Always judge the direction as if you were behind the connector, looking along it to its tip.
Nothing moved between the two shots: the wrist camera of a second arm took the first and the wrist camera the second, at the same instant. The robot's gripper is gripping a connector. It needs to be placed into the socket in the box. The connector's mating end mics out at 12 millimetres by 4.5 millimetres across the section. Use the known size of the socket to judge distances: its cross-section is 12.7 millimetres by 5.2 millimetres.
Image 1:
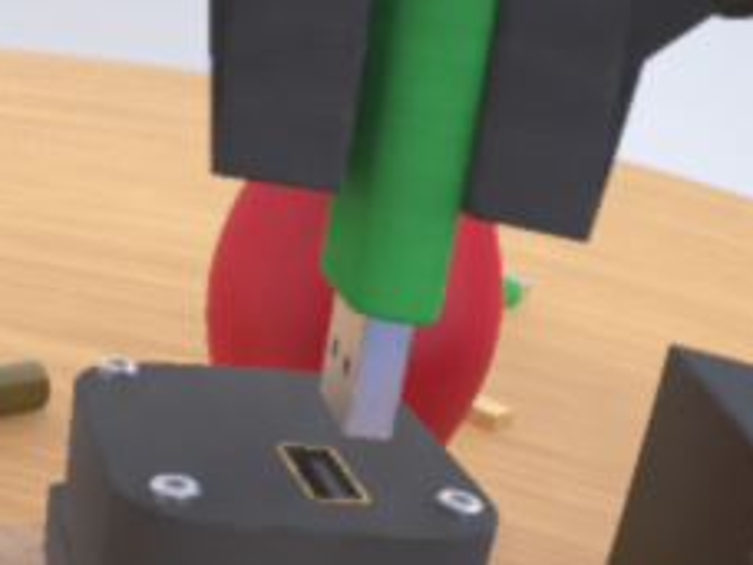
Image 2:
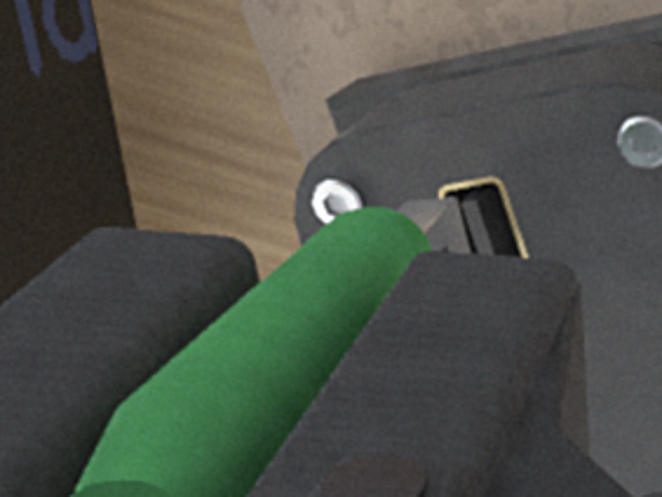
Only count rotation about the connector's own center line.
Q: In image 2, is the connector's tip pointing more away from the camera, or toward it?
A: away
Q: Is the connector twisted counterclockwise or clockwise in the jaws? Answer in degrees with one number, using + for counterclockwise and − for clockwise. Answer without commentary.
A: 10
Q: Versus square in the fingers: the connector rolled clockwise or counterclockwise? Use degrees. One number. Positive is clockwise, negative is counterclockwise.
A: -10
